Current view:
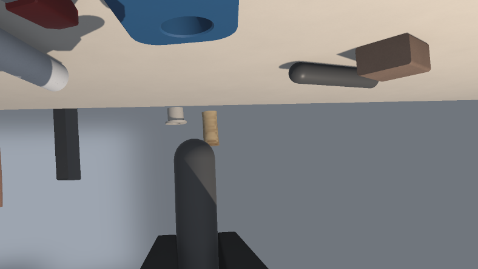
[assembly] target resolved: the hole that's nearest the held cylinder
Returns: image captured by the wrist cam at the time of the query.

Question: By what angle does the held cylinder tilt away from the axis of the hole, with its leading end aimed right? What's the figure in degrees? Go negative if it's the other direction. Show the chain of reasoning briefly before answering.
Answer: Leading end at (193, 139)
30 mm back along its center line: (196, 225)
If it were straight, that would be at (199, 225)
The difference has a component of 2.8 px left
At about 2.91 px/mm, that's 2.8 / 2.91 = 1.0 mm
Its tail end leans asin(1.0 / 30) = 2° that way, so its leading end points right
=> 2
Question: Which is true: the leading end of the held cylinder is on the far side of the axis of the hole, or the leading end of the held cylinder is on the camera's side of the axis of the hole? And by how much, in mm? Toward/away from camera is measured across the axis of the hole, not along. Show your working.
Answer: Leading end at (193, 139), hole at (186, 27)
Gap along the axis ≈ 40.3 mm
Pushed straight in, it lands at (186, 24)
Its miss has a component of 3.0 px towards the camera
Scale that way ≈ 1.08 px/mm
Offset = 3.0 / 1.08 = 2.8 mm
=> Camera's side, 2.8 mm
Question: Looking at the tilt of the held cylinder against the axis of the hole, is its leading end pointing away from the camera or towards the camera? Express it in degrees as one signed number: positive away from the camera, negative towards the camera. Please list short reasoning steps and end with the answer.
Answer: If it were straight, the held cylinder would be seen about 85° from end-on
It's seen about 85° from end-on
Its tail end leans 85 - 85 = 0°
=> 0
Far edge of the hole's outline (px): (187, 36)
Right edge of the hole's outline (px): (212, 26)
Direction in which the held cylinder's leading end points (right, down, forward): [-0.03, -1.00, 0.04]
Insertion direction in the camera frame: [-0.07, -1.00, 0.04]
